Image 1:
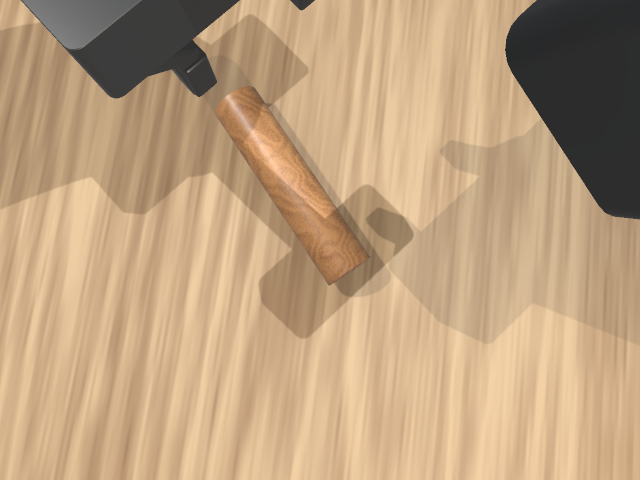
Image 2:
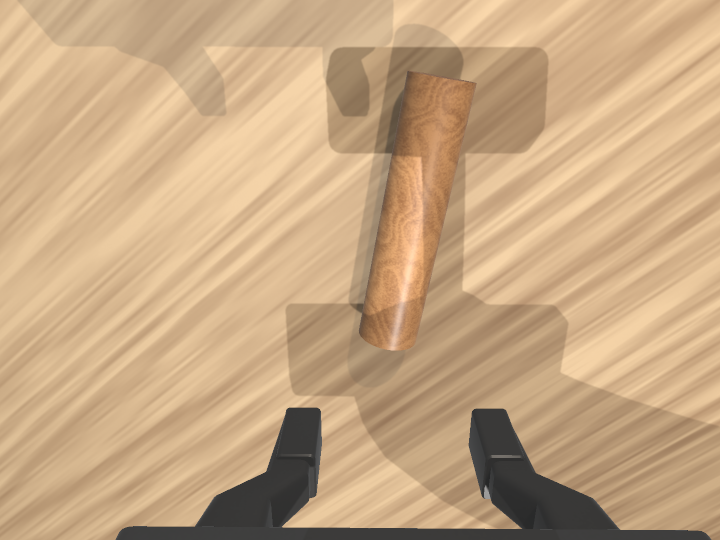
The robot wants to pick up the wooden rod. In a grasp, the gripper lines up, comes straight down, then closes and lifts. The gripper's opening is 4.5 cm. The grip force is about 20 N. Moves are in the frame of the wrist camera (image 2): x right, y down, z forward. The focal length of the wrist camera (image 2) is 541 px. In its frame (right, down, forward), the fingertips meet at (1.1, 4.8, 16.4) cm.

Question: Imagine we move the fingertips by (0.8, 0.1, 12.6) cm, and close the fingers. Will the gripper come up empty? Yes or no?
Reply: Yes
